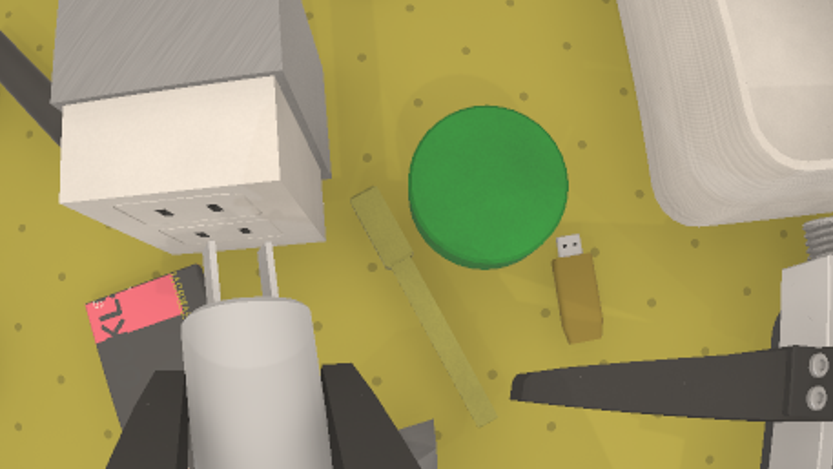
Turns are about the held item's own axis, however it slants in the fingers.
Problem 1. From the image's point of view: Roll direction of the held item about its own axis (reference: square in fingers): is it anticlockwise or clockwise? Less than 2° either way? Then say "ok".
Clockwise

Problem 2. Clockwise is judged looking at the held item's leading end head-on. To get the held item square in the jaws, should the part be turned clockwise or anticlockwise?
Clockwise
